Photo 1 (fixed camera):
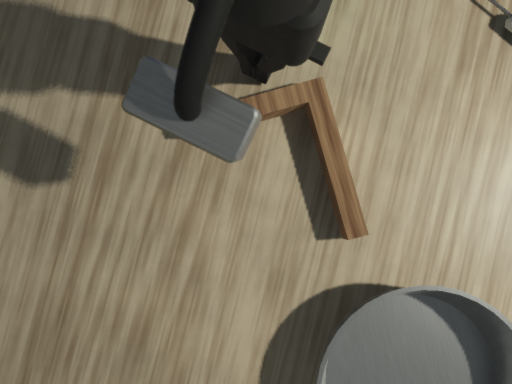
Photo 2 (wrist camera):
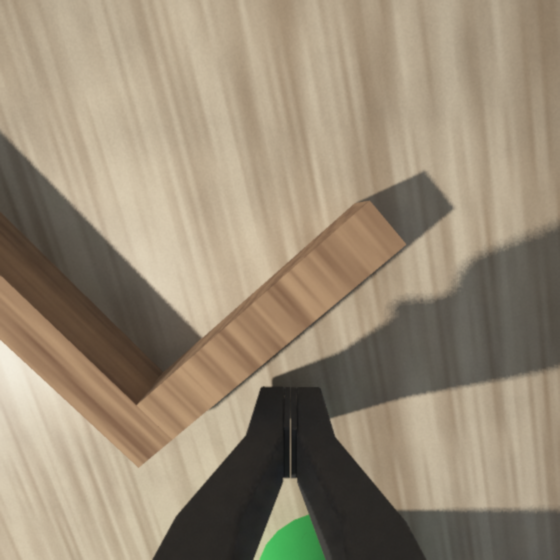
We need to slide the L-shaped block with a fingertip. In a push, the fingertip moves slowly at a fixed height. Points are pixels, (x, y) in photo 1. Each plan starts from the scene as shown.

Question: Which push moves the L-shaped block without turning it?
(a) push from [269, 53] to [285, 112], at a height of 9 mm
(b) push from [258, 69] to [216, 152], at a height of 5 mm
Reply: (a)

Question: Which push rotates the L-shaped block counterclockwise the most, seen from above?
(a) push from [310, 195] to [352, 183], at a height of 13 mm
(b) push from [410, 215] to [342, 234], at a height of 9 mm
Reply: (a)

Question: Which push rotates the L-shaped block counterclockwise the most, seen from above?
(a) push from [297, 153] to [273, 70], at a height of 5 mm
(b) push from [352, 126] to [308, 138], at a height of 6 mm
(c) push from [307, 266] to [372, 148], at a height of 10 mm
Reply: (c)

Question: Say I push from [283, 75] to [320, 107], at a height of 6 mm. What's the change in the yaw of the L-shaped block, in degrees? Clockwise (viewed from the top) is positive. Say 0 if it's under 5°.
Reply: 18

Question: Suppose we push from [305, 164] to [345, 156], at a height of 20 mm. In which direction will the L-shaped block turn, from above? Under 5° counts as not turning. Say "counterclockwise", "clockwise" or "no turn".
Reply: counterclockwise

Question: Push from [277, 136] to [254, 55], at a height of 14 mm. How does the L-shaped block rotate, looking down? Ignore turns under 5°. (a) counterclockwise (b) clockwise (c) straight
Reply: b

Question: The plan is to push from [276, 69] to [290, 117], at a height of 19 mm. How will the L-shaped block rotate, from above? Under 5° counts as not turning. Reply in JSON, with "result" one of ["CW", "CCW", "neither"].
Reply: {"result": "neither"}

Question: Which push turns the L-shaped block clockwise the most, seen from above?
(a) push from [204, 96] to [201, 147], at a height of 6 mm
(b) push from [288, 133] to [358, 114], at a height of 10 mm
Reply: (b)
